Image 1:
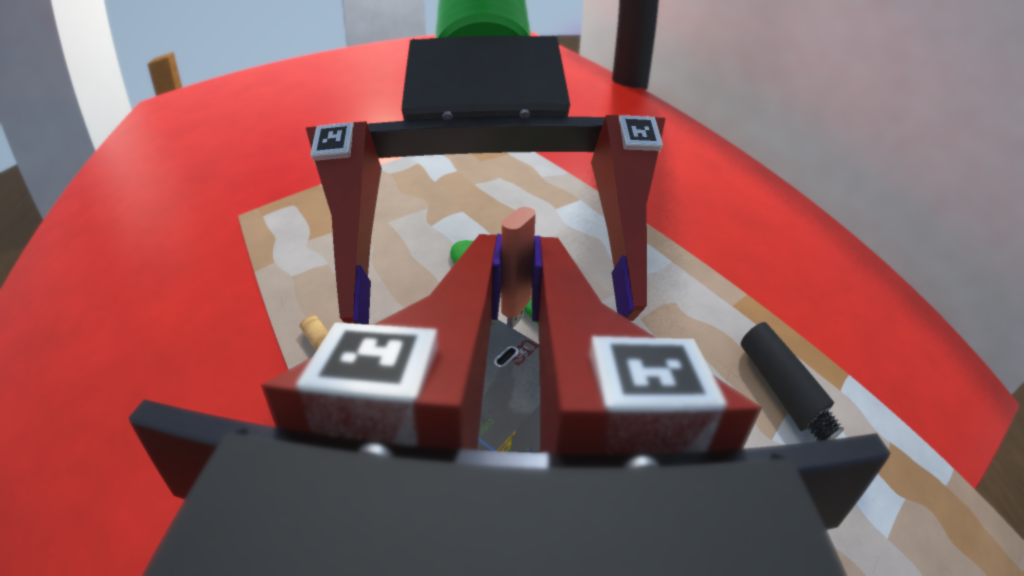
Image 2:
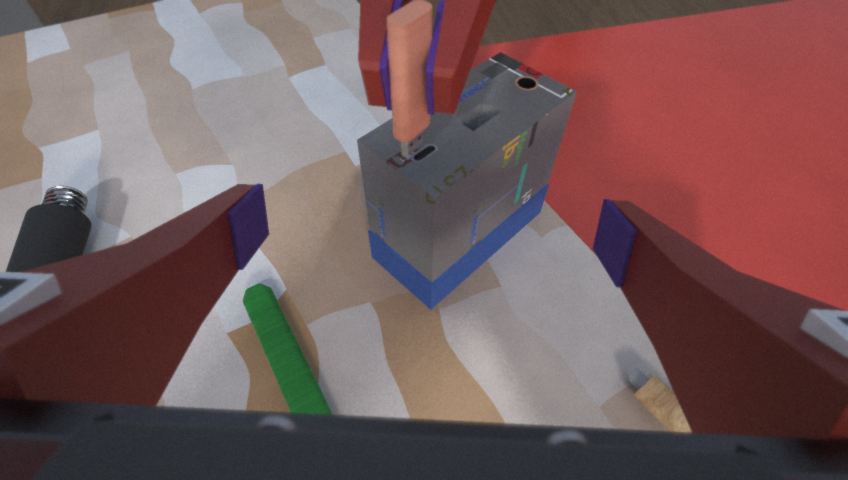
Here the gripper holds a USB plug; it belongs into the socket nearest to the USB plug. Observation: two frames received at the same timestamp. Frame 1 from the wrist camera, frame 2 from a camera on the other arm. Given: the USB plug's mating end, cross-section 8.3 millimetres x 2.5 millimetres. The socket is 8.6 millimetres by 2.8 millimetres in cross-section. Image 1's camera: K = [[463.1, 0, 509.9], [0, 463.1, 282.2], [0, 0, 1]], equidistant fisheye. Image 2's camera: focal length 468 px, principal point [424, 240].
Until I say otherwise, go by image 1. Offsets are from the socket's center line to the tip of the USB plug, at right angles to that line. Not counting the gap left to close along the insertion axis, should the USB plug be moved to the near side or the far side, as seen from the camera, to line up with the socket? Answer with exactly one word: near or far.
near

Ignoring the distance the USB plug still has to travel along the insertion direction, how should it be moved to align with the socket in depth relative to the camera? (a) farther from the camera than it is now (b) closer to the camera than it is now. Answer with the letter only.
b

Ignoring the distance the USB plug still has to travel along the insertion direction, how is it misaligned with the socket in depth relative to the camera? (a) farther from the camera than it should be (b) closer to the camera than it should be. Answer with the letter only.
a

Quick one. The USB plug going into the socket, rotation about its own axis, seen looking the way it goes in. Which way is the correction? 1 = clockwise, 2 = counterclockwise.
1

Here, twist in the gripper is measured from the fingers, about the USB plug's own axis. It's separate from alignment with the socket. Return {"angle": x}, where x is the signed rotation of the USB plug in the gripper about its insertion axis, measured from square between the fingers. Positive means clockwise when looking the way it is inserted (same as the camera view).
{"angle": 31}

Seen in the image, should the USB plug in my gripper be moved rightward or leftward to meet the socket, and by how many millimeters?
Leftward, 2.6 mm

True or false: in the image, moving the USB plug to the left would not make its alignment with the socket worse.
True

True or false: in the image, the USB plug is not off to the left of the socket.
True
